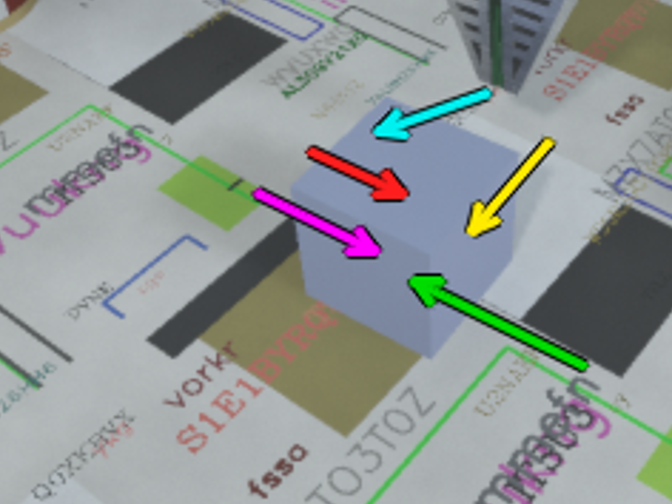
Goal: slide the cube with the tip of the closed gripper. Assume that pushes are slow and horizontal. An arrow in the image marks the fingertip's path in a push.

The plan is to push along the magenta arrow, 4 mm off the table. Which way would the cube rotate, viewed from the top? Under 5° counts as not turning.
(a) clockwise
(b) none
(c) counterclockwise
b
